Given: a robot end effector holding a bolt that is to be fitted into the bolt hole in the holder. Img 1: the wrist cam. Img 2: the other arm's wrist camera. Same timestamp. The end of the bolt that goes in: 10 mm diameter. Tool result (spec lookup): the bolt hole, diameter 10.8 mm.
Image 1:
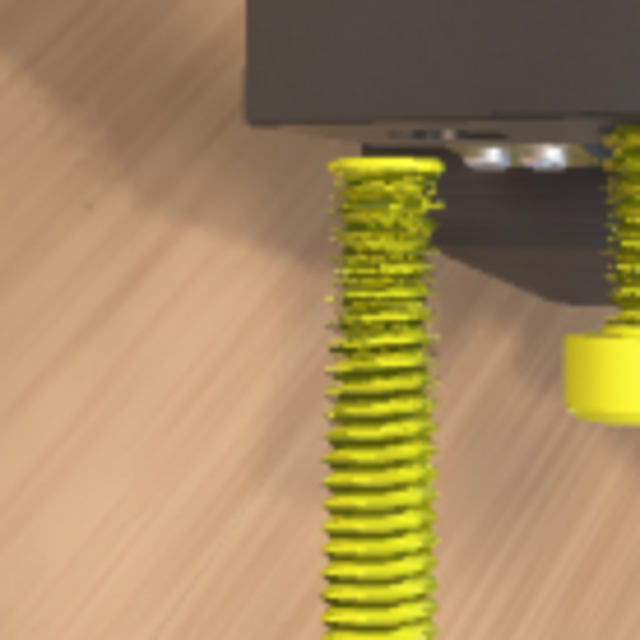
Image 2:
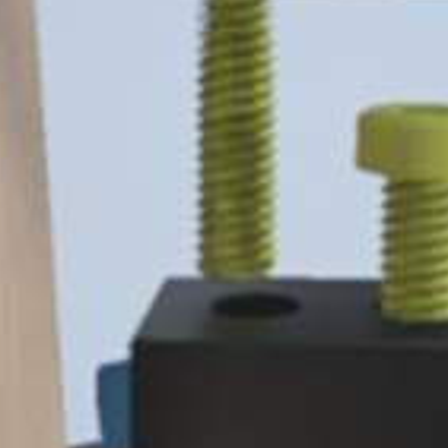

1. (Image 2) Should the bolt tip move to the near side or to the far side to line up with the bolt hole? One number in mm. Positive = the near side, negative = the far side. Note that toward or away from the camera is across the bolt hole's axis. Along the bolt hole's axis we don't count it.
6.5
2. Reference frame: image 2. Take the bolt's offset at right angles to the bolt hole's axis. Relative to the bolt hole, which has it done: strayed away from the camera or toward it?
away
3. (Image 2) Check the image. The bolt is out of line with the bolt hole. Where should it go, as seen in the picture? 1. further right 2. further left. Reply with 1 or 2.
1
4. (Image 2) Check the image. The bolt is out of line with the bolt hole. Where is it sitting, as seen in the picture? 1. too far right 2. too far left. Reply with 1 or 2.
2
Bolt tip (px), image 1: (385, 161)
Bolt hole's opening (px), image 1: (448, 135)
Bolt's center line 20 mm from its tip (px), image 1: (381, 403)
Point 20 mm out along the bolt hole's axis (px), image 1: (445, 370)
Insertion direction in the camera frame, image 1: [0.01, -1.00, 0.05]
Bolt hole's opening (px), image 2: (255, 305)
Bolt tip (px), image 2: (236, 269)
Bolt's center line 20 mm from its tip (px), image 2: (235, 105)
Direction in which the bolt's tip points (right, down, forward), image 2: [-0.01, 0.99, 0.15]
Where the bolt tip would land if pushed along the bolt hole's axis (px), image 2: (236, 290)
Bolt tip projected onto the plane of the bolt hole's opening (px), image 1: (385, 130)
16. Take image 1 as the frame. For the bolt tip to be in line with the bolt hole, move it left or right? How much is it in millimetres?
Right, 5.3 mm
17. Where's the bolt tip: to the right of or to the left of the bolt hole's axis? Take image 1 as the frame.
Left
